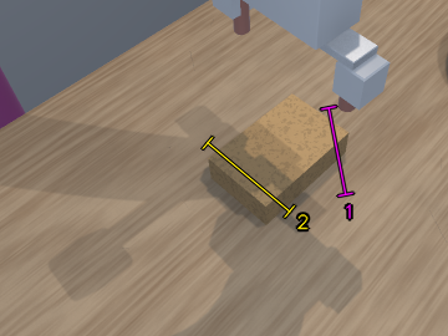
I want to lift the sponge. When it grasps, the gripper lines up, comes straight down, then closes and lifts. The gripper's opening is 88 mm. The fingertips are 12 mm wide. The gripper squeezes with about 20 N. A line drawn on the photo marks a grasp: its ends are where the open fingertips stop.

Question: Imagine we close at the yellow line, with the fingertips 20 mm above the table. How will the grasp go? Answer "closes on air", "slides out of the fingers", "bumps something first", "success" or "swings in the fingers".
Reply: success
